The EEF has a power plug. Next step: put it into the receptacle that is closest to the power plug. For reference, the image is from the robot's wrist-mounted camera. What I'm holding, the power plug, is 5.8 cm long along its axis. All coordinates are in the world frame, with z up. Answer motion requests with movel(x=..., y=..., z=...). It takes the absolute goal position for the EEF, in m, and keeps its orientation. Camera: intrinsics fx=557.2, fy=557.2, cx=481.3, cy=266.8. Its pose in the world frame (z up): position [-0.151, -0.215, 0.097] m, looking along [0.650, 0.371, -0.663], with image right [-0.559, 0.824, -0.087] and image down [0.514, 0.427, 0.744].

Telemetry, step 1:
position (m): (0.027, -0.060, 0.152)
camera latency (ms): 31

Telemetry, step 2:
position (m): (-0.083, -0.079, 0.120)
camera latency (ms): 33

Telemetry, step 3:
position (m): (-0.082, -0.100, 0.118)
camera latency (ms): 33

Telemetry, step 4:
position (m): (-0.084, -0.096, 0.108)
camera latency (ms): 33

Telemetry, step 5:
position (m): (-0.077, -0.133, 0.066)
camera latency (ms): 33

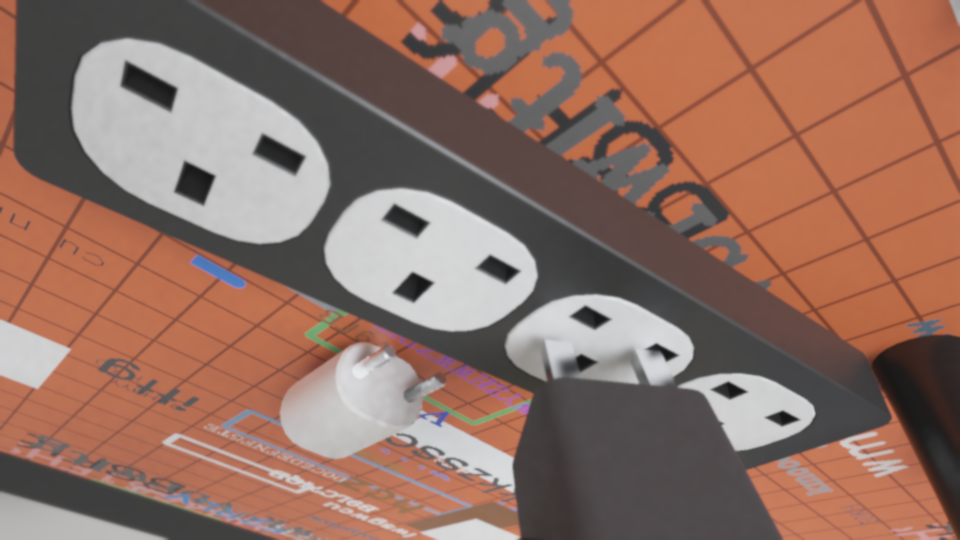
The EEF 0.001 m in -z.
movel(x=-0.077, y=-0.133, z=0.065)
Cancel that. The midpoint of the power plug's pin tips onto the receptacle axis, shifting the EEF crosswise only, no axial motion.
movel(x=-0.082, y=-0.135, z=0.066)
